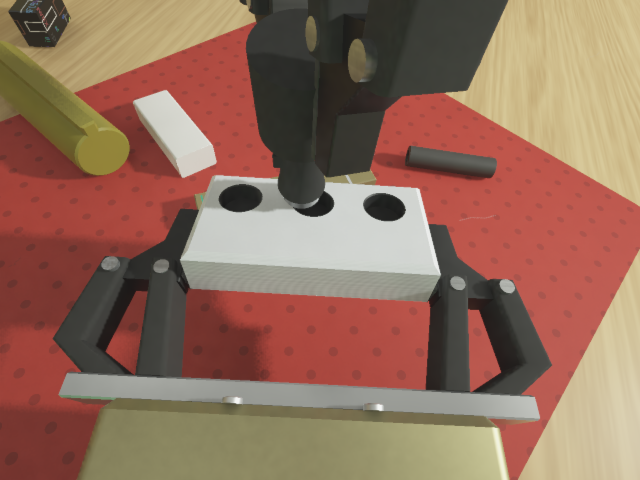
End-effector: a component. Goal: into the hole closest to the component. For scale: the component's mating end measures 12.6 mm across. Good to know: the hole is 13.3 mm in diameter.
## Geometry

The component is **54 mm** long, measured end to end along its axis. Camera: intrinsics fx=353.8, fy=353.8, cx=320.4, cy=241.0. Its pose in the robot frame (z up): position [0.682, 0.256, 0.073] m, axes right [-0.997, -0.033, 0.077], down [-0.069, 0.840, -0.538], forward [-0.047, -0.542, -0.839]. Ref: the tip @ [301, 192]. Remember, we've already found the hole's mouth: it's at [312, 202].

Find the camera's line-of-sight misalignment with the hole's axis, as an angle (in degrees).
48.8

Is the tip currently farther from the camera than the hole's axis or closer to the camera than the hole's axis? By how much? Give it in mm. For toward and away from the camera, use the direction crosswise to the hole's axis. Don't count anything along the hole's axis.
2.0 mm farther

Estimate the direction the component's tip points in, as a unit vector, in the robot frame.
[-0.01, -0.18, -0.98]

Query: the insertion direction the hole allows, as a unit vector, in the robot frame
[-0.02, 0.17, -0.99]

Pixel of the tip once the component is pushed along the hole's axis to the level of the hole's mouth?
[301, 197]

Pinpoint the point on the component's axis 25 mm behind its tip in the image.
[301, 144]

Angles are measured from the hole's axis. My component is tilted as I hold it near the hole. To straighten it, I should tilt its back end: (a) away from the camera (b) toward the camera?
a

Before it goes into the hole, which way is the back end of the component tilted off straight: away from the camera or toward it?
The back end is tilted 20.1° toward the camera.

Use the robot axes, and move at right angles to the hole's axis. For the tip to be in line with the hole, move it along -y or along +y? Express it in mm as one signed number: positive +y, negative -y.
1.9

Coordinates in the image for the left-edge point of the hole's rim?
[292, 201]

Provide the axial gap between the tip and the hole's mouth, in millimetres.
2.2

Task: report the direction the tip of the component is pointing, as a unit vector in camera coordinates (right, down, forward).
[-0.06, 0.38, 0.92]

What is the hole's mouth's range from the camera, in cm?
11.8 cm

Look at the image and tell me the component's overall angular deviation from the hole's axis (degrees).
20.1
